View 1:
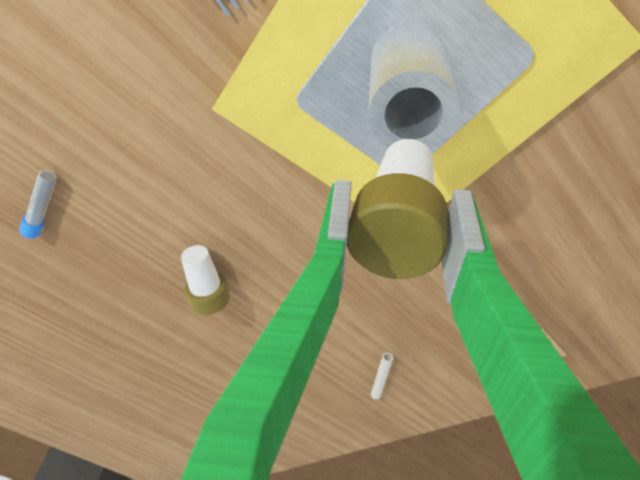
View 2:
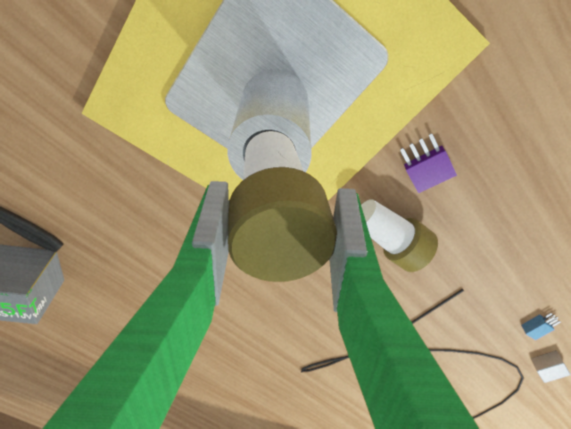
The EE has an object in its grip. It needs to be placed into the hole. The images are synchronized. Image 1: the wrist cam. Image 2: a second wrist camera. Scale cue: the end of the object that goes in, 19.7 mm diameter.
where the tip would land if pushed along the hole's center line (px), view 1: [406, 136]
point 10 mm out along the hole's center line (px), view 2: [267, 168]
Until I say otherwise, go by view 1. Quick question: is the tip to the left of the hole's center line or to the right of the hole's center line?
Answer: left
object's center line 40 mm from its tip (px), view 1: [396, 235]
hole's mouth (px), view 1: [413, 114]
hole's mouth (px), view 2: [269, 154]
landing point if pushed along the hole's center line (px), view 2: [272, 132]
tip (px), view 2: [270, 153]
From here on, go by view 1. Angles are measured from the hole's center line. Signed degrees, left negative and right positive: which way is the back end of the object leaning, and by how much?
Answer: -7°
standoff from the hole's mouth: 15.8 mm
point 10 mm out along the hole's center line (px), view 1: [414, 128]
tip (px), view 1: [408, 160]
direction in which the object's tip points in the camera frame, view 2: [-0.10, -0.63, 0.77]
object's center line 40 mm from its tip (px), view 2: [282, 235]
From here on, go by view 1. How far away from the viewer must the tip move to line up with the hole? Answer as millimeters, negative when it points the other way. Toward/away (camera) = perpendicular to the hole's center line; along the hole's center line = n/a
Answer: -8.6
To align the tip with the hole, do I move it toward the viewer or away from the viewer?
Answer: toward
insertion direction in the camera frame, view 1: [0.10, -0.68, 0.72]
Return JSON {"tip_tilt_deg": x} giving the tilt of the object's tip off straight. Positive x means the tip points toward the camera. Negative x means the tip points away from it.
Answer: {"tip_tilt_deg": -3}
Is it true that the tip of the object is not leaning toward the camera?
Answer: Yes
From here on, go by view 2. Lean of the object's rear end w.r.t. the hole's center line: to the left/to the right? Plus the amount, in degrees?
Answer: right, 7°
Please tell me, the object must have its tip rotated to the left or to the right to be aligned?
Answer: To the right.
